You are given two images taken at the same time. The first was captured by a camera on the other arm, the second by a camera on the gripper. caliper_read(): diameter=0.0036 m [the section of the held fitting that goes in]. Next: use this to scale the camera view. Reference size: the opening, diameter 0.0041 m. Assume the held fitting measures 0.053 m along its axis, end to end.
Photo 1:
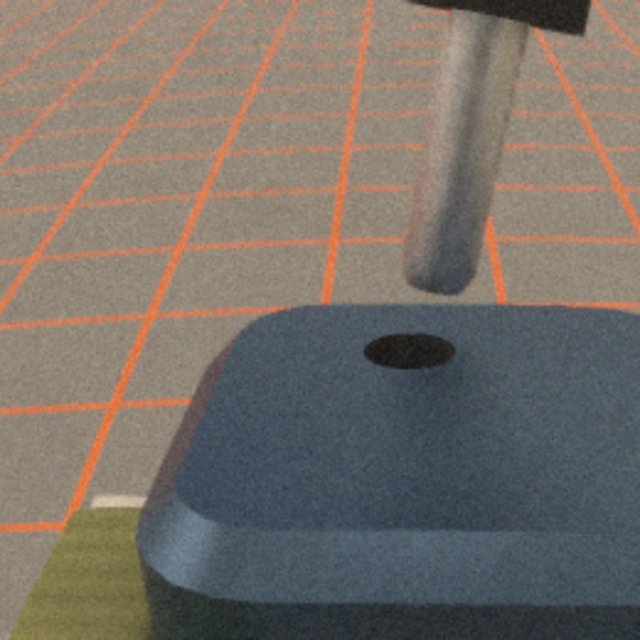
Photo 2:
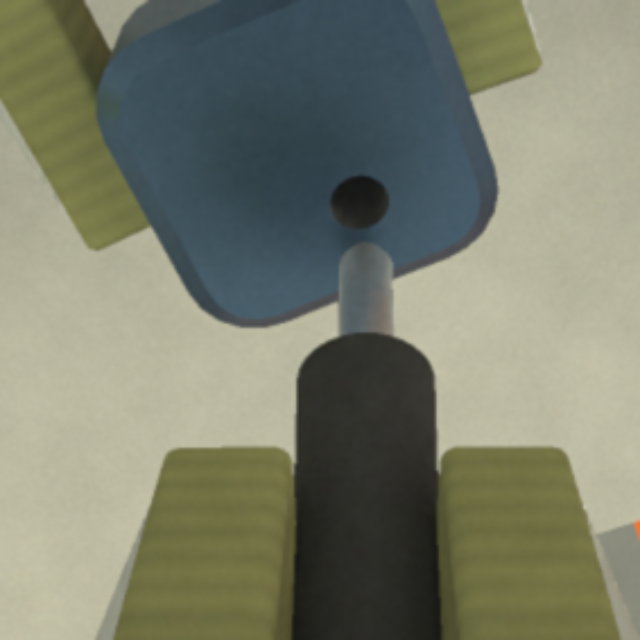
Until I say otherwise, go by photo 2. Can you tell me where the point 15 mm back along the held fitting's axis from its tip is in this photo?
(366, 411)
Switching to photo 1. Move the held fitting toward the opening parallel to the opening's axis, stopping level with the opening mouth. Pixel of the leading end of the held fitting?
(434, 323)
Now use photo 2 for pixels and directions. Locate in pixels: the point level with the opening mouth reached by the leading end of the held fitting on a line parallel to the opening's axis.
(362, 246)
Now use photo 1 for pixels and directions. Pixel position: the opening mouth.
(409, 350)
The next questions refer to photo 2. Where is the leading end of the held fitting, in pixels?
(365, 257)
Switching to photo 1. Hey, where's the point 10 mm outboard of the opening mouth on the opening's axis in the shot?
(407, 129)
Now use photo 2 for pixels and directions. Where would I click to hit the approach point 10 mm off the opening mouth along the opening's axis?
(379, 264)
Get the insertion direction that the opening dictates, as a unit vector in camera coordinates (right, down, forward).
[-0.13, -0.67, 0.73]
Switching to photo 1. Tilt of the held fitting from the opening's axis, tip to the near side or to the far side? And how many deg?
8 deg to the near side
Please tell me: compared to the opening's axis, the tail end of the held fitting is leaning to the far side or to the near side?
far side
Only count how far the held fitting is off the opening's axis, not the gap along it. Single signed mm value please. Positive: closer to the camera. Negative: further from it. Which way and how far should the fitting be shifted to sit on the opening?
3
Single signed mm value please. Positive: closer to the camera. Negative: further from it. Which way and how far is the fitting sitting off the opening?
-3
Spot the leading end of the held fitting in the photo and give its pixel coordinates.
(434, 287)
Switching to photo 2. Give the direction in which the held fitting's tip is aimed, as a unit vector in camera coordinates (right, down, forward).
[-0.01, -0.81, 0.59]
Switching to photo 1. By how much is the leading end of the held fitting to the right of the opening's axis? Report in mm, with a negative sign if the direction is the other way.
1
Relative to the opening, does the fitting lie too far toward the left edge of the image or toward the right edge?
It lies too far toward the right edge.
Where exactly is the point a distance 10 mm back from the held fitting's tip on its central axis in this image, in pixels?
(477, 75)
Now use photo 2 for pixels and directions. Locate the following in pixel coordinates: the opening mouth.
(359, 202)
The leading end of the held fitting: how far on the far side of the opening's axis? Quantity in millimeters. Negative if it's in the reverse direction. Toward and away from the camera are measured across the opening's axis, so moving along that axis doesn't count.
3
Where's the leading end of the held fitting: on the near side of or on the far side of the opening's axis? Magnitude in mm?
3 mm to the far side
